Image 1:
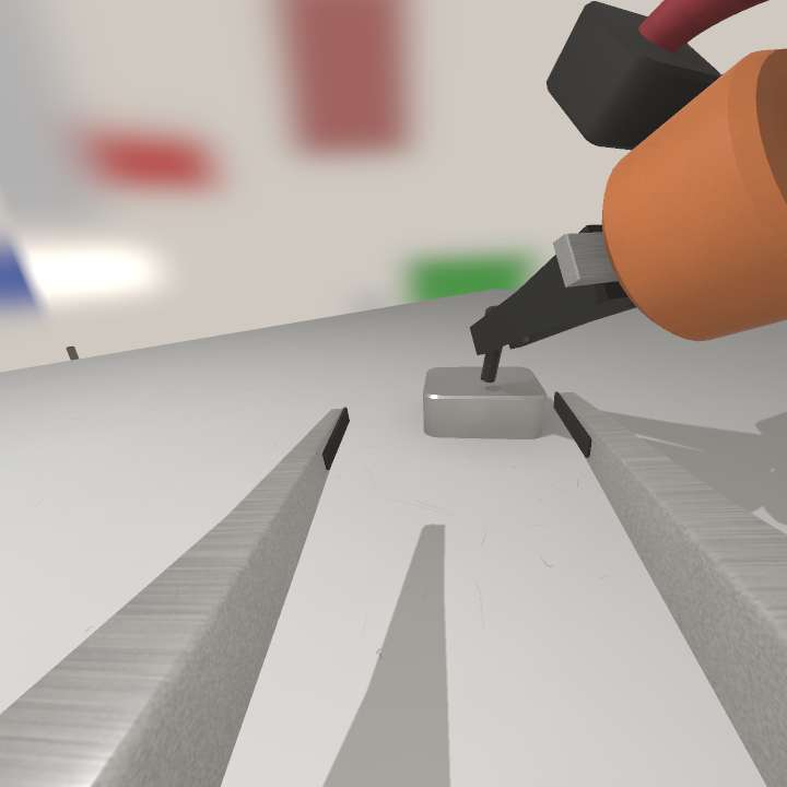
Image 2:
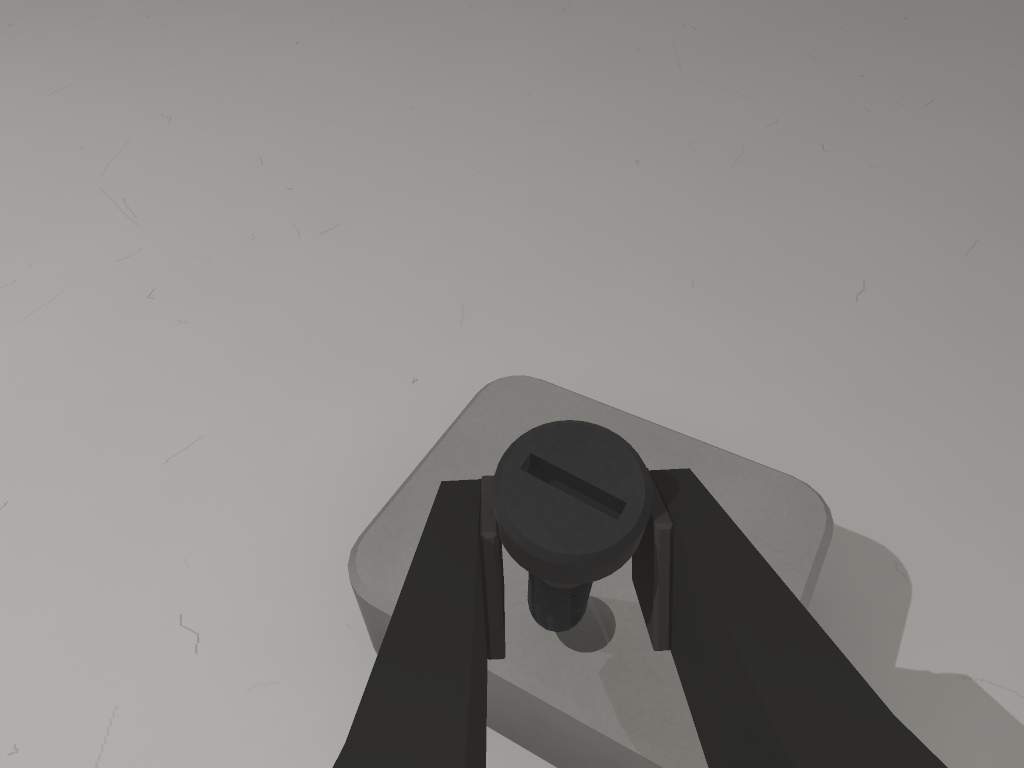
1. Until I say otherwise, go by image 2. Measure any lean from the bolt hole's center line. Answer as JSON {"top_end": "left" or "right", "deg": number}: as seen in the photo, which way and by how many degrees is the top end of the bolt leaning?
{"top_end": "right", "deg": 2}
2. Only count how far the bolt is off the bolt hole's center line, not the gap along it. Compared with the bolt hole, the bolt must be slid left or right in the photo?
Right
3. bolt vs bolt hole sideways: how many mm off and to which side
5 mm, left
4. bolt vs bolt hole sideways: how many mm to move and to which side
5 mm, right
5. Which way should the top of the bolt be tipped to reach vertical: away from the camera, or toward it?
away
